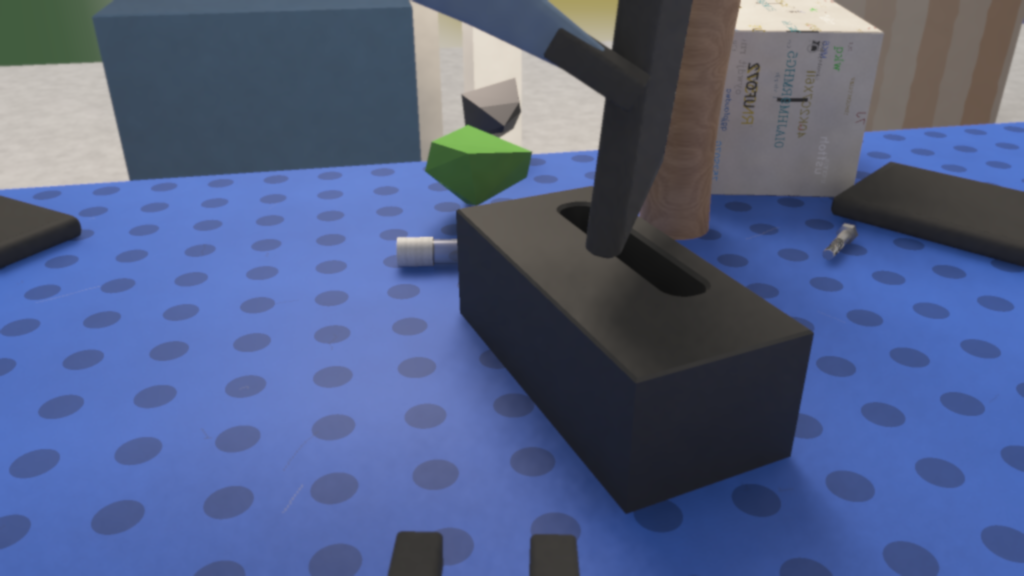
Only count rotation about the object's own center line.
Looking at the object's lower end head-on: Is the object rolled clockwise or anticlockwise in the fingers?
Anticlockwise
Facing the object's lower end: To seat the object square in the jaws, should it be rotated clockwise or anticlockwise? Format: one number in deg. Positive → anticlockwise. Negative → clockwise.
-3
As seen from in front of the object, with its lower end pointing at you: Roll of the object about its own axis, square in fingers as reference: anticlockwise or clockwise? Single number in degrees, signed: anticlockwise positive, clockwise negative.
3
